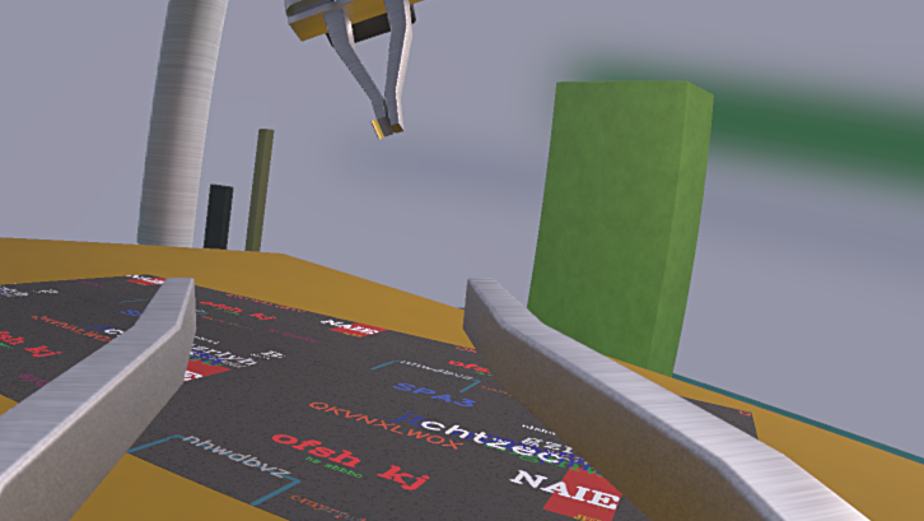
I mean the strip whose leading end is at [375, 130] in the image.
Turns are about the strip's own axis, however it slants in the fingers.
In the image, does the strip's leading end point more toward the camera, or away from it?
toward

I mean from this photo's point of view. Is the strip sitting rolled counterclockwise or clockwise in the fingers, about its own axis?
counterclockwise
